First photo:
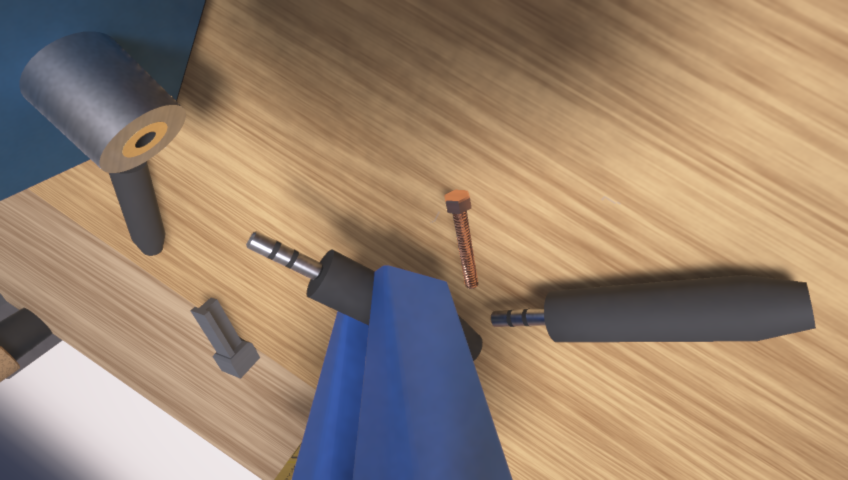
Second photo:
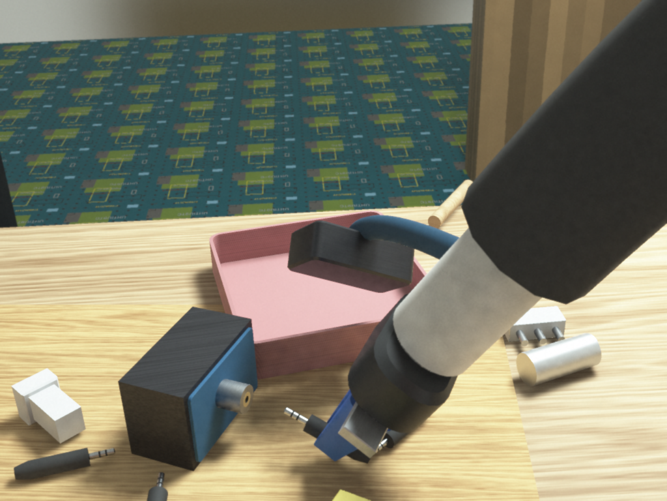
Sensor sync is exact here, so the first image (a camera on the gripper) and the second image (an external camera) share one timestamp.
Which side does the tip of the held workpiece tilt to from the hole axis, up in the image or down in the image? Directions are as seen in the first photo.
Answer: down
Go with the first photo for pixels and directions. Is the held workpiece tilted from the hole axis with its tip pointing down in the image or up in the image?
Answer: down
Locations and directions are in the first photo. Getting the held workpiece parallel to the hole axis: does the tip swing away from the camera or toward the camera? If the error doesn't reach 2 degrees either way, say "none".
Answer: away
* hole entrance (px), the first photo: (145, 139)
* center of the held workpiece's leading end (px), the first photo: (249, 237)
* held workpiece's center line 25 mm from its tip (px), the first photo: (369, 297)
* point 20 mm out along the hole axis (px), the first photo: (235, 225)
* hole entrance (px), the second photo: (246, 399)
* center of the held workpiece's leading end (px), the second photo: (284, 409)
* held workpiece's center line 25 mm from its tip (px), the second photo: (325, 432)
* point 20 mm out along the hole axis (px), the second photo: (279, 407)
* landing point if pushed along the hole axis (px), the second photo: (246, 400)
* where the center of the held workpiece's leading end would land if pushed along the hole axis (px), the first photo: (147, 139)
